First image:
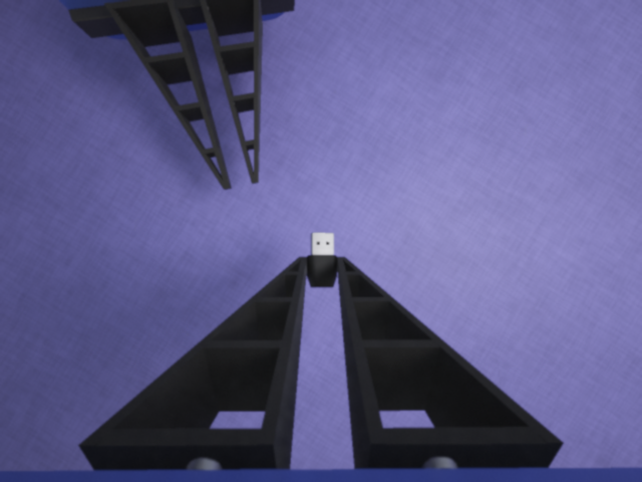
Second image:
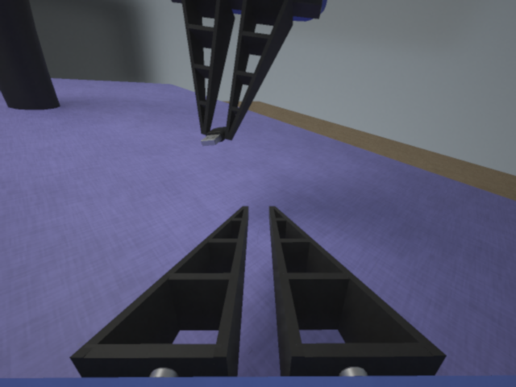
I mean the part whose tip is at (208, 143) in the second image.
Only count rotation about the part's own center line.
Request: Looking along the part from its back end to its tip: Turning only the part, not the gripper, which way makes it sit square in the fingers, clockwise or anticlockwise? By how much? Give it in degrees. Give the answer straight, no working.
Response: anticlockwise, 16°

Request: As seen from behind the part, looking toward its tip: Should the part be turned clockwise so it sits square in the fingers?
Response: no

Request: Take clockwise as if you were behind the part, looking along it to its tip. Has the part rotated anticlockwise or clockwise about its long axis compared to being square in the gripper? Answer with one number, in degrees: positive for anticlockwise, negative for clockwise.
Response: -16
